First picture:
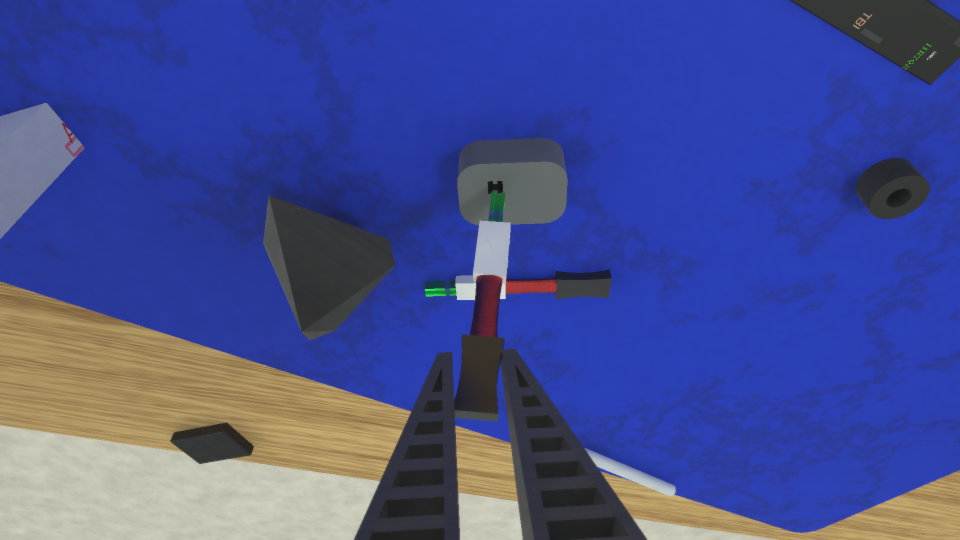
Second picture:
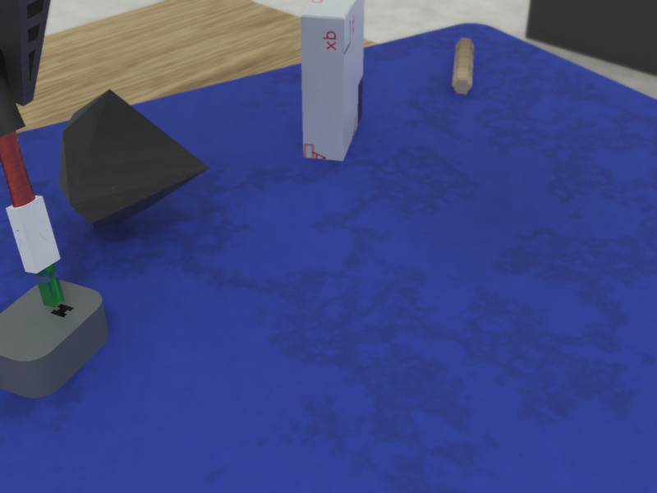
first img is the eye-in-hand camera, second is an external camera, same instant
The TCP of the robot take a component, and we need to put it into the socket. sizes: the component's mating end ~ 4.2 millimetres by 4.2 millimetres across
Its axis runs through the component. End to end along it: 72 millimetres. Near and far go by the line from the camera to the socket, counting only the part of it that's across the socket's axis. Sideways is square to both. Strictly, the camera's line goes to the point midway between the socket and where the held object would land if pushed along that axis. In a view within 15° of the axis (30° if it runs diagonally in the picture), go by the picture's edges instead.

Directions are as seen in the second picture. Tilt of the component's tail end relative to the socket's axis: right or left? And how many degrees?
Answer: Left, 3°

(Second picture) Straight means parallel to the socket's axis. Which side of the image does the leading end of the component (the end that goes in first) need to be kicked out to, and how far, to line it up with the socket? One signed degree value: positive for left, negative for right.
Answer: 3°

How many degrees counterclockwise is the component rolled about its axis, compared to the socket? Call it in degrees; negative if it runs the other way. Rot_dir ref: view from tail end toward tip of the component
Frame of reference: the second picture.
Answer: -3

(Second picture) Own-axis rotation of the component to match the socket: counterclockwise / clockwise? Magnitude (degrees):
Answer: Counterclockwise, 3°

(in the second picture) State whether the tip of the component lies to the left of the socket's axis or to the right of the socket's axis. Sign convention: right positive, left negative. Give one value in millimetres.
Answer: -1.6

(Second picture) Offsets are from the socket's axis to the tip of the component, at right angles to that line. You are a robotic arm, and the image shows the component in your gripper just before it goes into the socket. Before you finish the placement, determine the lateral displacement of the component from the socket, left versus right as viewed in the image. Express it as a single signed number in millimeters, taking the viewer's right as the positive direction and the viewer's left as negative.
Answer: -1.6 mm

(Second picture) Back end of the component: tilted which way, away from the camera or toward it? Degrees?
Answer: Away from the camera, 11°

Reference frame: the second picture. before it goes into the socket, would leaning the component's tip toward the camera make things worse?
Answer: yes
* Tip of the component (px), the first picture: (498, 196)
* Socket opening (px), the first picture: (495, 187)
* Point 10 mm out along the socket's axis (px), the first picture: (495, 206)
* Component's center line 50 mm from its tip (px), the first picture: (483, 337)
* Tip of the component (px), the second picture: (54, 303)
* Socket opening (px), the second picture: (62, 310)
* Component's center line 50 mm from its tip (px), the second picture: (4, 136)
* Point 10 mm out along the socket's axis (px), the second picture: (56, 282)
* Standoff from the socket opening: 2.9 mm
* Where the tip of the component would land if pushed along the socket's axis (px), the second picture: (56, 311)
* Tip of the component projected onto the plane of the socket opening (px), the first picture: (498, 190)

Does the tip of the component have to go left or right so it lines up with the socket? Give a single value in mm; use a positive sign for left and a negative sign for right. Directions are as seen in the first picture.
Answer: 0.9
